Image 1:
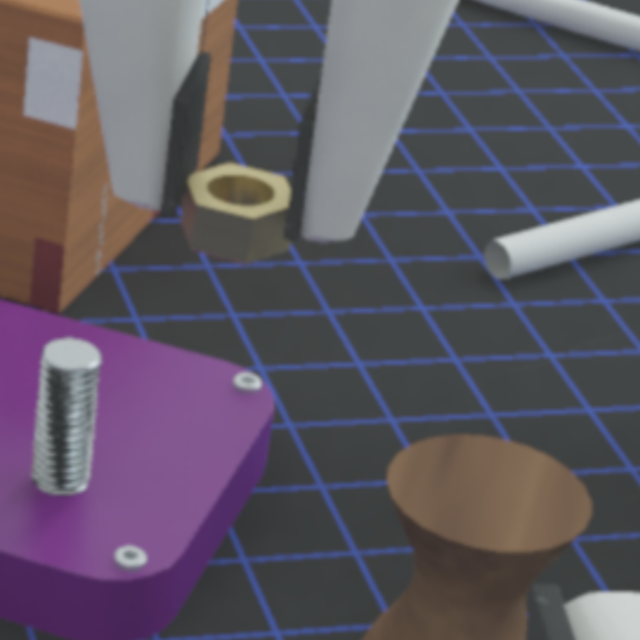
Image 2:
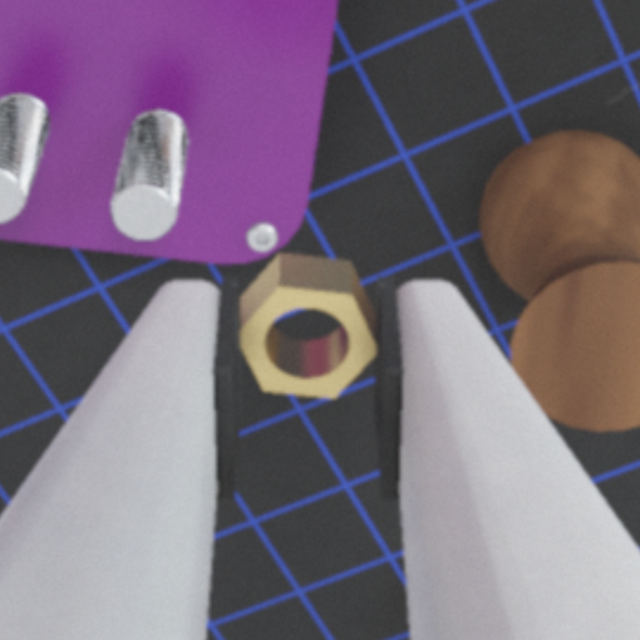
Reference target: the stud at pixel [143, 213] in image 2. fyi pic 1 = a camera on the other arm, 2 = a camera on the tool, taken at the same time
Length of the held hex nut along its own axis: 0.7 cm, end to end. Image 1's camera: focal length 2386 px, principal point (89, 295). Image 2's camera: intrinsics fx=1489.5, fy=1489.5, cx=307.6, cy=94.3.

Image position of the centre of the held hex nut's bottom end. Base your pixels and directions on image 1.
(234, 237)
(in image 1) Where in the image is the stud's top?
(71, 353)
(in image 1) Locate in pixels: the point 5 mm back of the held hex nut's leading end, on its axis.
(239, 202)
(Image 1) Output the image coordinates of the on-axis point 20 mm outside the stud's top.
(84, 221)
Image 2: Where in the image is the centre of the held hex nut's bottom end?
(307, 306)
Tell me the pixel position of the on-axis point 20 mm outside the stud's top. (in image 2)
(124, 307)
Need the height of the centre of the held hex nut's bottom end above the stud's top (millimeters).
21.3 mm
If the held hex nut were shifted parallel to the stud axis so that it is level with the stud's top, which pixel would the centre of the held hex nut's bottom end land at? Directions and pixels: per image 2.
(307, 206)
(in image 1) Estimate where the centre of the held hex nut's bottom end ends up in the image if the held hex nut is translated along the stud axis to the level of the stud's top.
(216, 378)
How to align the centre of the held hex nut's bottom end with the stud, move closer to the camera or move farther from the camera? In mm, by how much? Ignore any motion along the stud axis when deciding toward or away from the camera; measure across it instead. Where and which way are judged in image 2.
Farther, 3.1 mm
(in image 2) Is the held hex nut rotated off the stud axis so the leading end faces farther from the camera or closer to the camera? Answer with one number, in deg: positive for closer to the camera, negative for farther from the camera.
0
